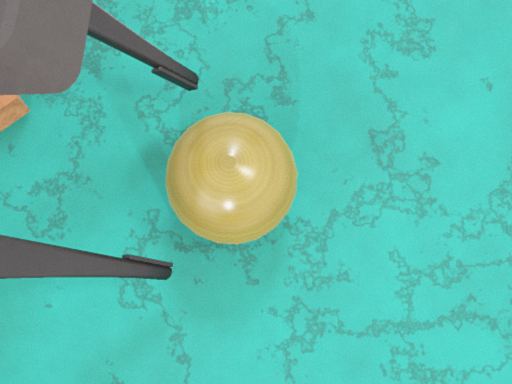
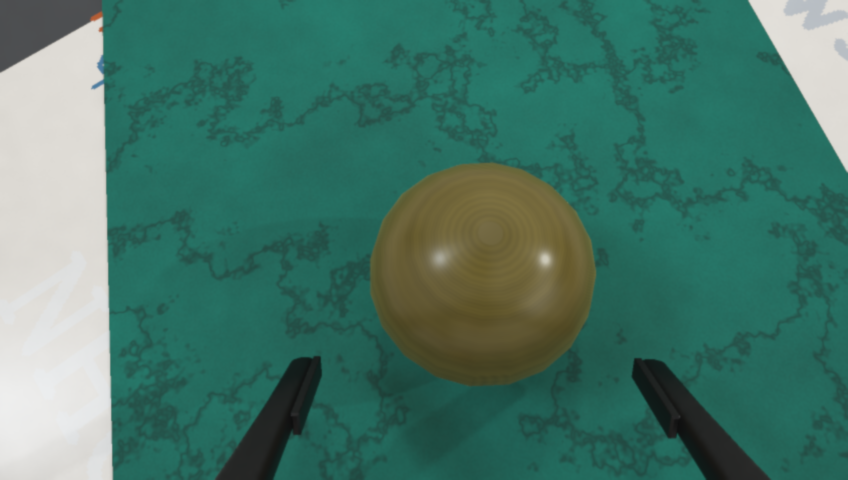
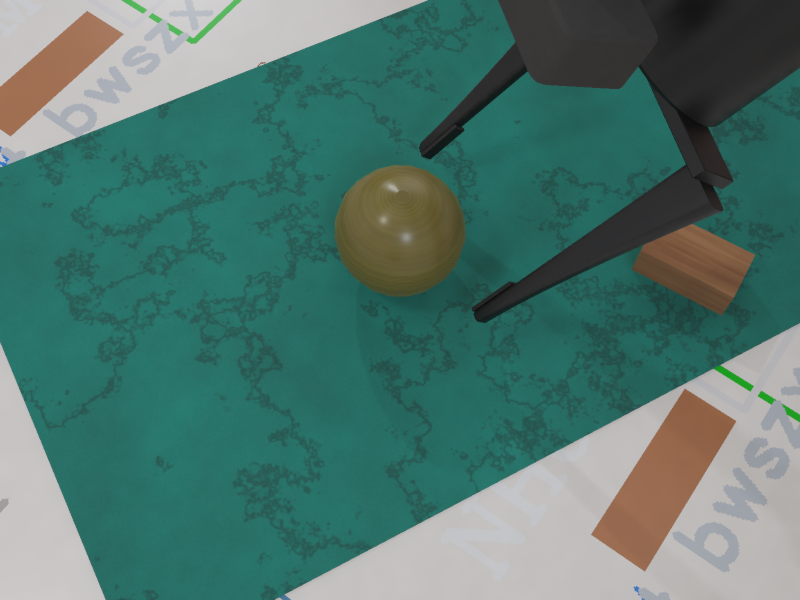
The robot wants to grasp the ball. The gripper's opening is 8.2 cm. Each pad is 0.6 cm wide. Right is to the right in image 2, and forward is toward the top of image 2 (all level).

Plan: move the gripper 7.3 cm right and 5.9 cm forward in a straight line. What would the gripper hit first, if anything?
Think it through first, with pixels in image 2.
Path of the gripper's tip: (475, 365) to (713, 166)
Height above the table: 2.2 cm to 2.2 cm
After 2.1 cm, a finger hits the ball at (381, 308).
Answer: The ball
